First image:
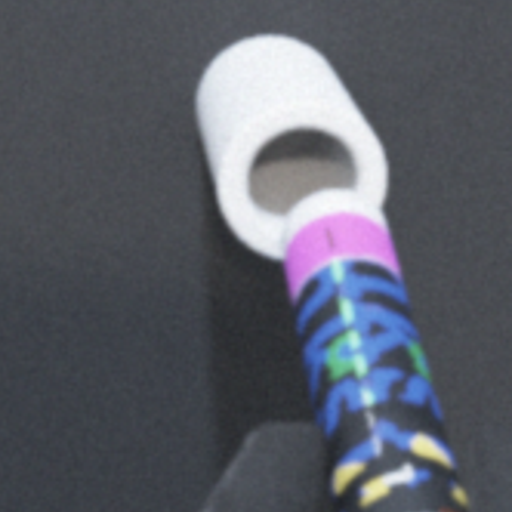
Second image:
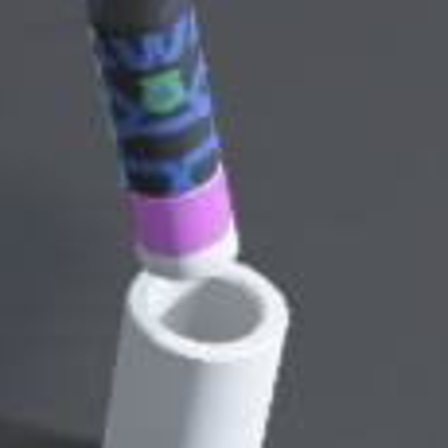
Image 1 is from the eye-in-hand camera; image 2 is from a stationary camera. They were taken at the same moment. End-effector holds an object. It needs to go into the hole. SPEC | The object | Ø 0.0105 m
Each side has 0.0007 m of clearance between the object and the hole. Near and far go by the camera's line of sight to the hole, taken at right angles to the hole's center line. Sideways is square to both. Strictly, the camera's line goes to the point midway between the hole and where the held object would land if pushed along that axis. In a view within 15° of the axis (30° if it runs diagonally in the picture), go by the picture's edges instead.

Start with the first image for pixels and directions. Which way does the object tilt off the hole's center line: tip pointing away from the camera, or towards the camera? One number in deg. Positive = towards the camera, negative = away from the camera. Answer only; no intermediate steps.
16

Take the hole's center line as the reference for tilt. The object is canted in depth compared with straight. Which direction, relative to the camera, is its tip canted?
Toward the camera

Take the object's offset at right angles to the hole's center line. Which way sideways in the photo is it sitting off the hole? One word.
right

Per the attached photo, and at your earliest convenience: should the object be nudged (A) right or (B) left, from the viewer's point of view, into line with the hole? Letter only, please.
B

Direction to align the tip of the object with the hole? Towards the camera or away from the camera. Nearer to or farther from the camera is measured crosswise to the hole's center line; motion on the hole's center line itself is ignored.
towards

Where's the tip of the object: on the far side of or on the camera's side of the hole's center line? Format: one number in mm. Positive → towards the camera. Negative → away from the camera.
-3.2

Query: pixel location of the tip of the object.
[332, 231]

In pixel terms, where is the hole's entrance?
[303, 183]

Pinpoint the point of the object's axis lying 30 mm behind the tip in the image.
[383, 437]

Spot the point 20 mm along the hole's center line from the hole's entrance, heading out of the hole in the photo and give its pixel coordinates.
[332, 247]

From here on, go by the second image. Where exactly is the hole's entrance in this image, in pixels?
[207, 304]

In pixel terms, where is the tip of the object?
[188, 254]

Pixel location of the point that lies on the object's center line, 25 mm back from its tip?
[149, 60]

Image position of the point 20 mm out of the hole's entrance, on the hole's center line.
[233, 161]

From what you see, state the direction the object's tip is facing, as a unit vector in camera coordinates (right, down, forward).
[0.27, 0.79, 0.56]

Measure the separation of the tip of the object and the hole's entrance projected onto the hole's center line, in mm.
7.8 mm

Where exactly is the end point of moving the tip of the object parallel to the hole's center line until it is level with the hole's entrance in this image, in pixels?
[179, 309]

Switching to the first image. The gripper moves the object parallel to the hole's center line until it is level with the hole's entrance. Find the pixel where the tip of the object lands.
[321, 207]
